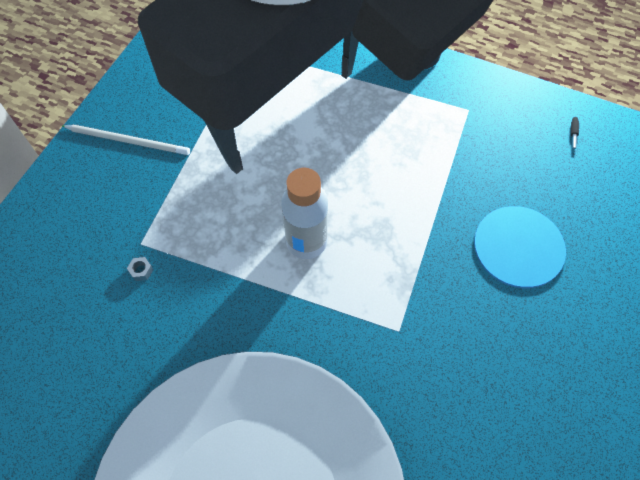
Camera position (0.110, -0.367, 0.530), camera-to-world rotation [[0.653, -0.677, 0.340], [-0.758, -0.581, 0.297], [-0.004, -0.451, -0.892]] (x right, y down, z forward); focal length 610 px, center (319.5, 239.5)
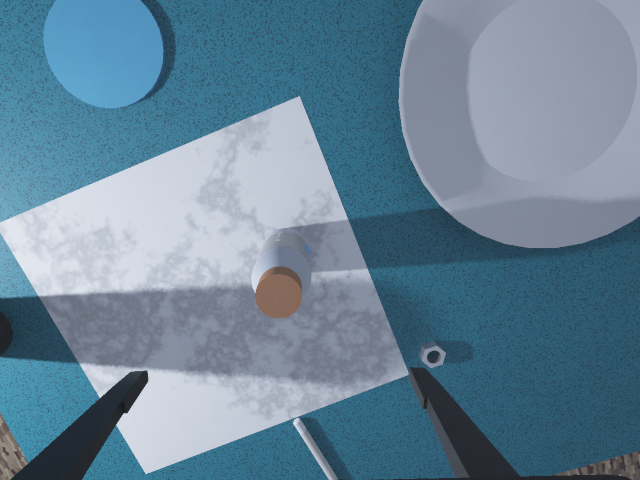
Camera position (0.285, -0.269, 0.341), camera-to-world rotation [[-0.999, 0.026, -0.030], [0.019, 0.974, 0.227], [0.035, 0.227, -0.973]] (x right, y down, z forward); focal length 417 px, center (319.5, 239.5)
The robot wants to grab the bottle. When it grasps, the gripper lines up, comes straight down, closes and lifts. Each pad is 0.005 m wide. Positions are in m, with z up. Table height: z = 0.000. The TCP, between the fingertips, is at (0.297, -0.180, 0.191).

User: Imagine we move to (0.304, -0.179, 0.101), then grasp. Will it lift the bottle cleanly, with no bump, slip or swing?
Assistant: Yes.

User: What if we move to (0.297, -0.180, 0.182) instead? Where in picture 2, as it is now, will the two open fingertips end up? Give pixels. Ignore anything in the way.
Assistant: (156, 364) and (403, 361)

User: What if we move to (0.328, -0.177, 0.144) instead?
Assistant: (120, 332) and (325, 330)

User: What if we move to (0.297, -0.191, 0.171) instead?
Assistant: (162, 328) and (398, 326)

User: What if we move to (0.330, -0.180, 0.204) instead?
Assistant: (42, 398) and (328, 394)

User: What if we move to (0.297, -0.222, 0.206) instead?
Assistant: (118, 286) and (422, 284)

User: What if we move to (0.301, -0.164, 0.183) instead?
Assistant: (149, 399) and (392, 395)

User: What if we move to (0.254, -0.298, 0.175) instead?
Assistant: (247, 59) and (521, 63)
